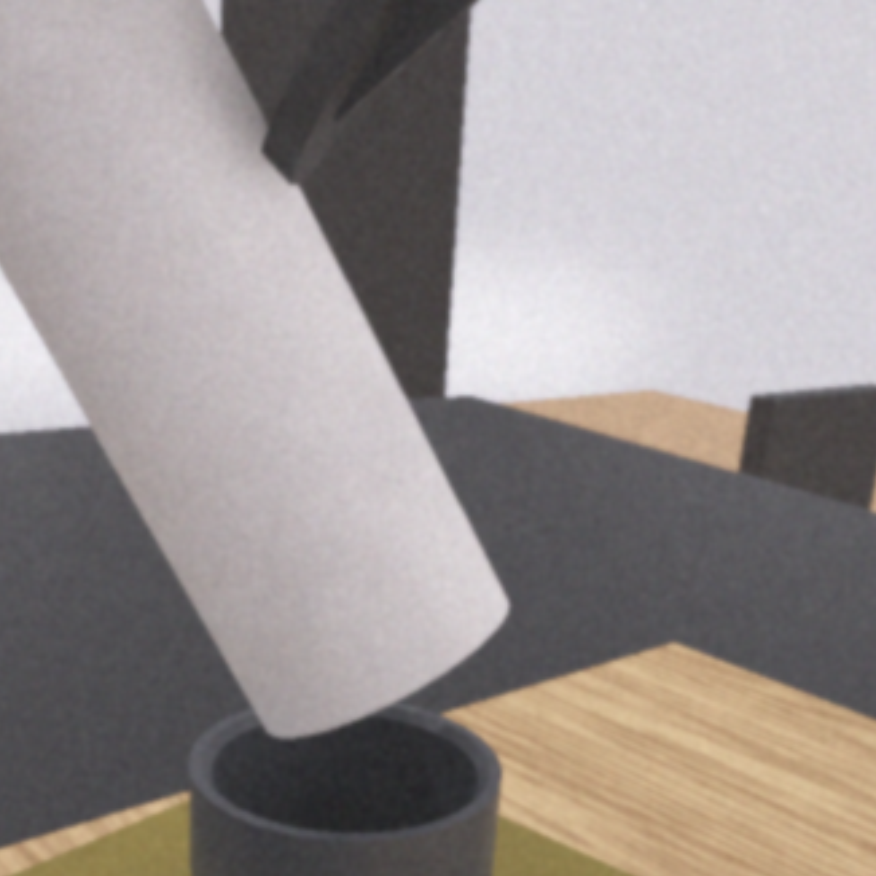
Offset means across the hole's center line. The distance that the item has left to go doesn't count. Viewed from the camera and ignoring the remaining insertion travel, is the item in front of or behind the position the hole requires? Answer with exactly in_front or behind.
behind
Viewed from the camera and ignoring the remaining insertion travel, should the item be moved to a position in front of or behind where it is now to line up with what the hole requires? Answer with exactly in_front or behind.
in_front
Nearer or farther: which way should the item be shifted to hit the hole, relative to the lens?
Nearer
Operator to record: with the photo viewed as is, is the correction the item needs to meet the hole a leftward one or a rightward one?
Leftward
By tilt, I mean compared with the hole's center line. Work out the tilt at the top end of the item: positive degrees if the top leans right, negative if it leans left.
-30°
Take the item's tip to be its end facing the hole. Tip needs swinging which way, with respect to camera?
Away from the camera.
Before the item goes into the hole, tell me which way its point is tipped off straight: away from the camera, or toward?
Toward
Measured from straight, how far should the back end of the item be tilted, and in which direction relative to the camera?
5°, toward the camera
